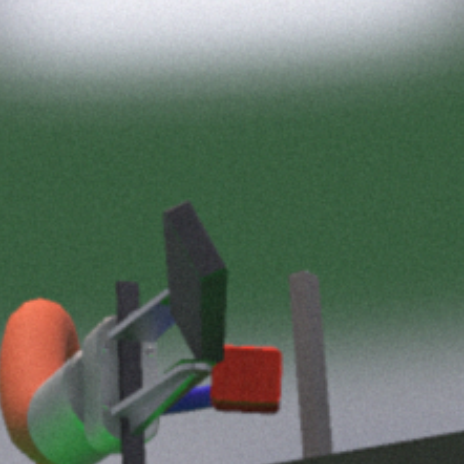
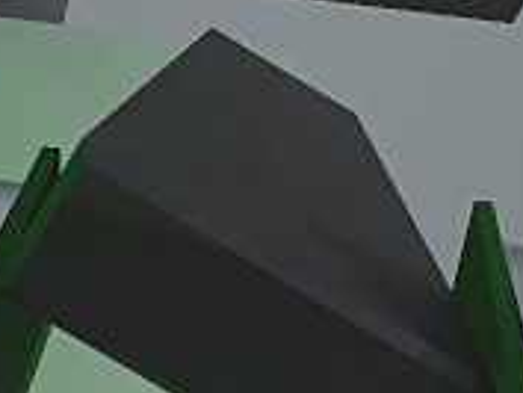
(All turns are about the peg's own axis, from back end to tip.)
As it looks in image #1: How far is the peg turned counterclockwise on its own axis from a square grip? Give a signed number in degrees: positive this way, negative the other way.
24

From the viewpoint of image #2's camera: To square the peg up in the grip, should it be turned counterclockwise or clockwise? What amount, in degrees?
24° counterclockwise

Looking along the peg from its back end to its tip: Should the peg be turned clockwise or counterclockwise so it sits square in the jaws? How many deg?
24° counterclockwise

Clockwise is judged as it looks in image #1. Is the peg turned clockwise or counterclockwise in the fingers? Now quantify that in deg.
24° counterclockwise
